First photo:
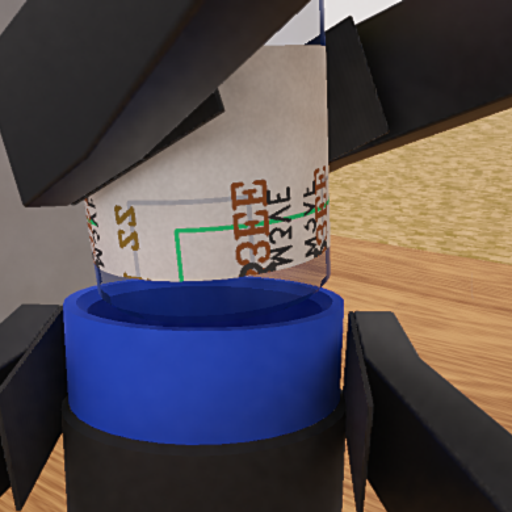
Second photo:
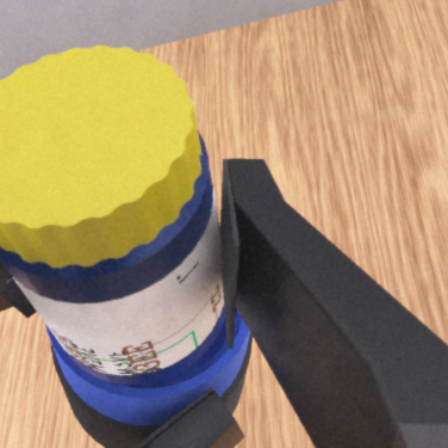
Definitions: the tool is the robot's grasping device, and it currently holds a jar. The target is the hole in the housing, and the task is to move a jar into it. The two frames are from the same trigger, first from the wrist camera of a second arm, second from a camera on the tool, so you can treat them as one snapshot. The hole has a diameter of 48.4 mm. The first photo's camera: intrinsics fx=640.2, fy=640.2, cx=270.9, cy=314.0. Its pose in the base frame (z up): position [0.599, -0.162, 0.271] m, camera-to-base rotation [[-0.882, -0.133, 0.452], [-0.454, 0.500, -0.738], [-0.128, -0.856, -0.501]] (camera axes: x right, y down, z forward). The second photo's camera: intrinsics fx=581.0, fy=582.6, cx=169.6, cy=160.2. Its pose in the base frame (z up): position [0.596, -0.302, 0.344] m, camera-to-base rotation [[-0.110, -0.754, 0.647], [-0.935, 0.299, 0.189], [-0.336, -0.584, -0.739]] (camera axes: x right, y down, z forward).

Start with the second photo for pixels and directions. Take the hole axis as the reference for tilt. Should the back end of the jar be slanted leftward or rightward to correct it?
It should be slanted rightward.

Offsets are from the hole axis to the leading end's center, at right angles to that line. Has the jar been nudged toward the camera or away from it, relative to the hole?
Toward it

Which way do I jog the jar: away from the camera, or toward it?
away
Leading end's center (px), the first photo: [216, 285]
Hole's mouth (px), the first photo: [206, 297]
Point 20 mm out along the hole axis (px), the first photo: [206, 200]
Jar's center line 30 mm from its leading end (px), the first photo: [203, 131]
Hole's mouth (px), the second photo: [149, 290]
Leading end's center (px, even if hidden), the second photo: [141, 298]
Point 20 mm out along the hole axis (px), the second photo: [146, 250]
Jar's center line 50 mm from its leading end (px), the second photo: [94, 180]
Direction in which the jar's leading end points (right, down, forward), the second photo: [0.15, 0.64, 0.75]
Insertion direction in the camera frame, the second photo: [0.01, 0.66, 0.75]
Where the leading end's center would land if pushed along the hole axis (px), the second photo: [142, 304]
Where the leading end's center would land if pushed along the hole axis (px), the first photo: [216, 301]

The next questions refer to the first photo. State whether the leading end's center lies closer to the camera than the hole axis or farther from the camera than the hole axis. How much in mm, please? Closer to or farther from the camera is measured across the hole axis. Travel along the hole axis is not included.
Closer, 3.9 mm

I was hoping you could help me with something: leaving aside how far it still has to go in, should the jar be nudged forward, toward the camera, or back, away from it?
back
